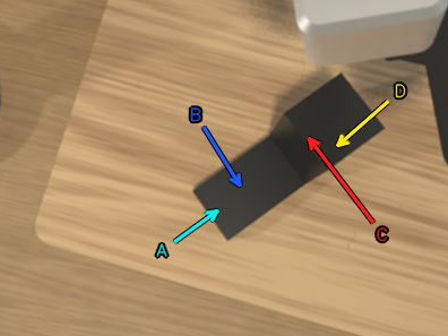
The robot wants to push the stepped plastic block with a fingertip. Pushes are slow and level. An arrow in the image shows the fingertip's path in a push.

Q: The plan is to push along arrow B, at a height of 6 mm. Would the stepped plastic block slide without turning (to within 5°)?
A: No
